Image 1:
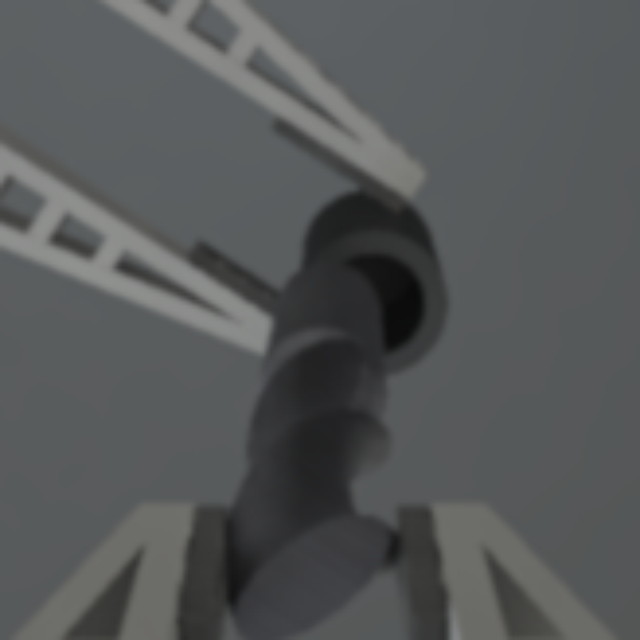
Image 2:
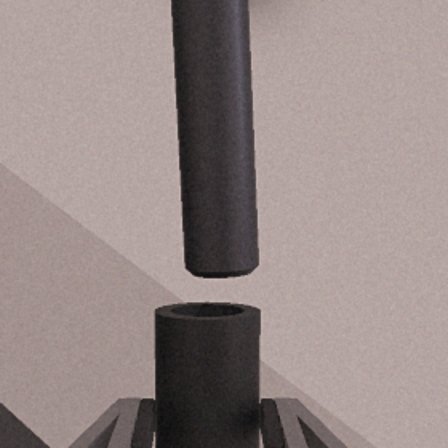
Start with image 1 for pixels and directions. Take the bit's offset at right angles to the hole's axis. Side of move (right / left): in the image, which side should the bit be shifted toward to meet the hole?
Right
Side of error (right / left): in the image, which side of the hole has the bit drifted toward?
Left
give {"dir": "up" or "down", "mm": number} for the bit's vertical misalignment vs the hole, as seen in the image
{"dir": "up", "mm": 0.7}
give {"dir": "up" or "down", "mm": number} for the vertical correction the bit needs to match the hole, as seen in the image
{"dir": "down", "mm": 0.7}
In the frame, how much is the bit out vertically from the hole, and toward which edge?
0.7 mm, toward the top edge
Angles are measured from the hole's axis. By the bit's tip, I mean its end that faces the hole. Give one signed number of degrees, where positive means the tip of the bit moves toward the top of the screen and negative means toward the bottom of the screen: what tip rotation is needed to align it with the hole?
4
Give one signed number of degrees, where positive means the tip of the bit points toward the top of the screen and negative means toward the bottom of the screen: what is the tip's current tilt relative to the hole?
-4
